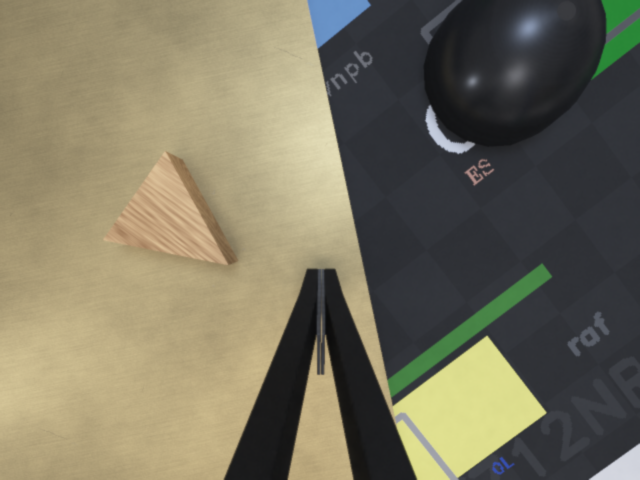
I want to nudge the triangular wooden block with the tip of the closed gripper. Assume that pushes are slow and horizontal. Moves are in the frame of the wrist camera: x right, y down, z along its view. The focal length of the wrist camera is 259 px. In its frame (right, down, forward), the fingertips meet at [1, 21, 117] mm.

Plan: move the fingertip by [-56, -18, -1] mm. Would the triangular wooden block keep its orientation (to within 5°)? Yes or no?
No
